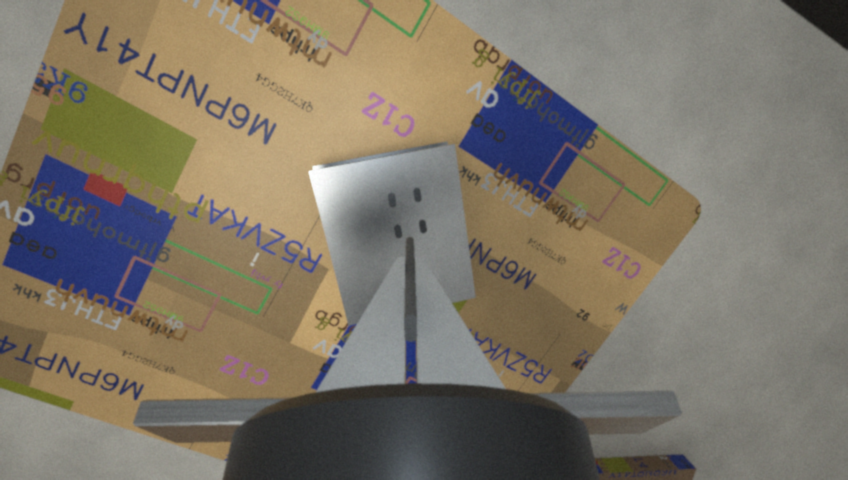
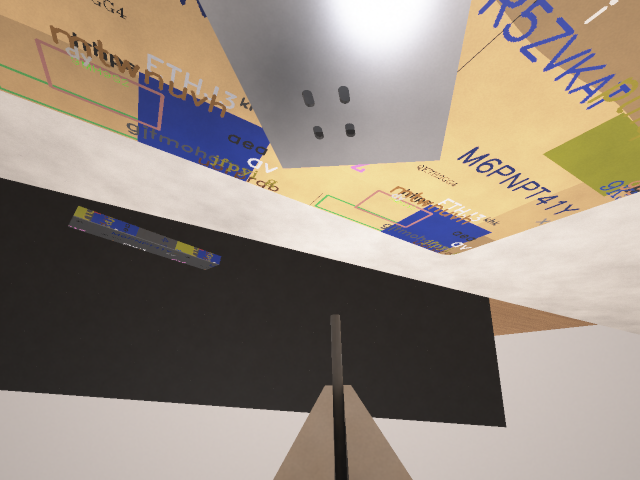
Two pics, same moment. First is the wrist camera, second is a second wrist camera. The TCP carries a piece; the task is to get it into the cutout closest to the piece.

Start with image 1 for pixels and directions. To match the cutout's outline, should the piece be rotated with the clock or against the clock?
against

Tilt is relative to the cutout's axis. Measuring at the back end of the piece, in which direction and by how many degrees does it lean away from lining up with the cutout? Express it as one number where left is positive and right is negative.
+7°

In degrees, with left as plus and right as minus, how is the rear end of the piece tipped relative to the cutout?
+7°

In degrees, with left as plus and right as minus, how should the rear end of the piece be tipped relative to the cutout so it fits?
-7°
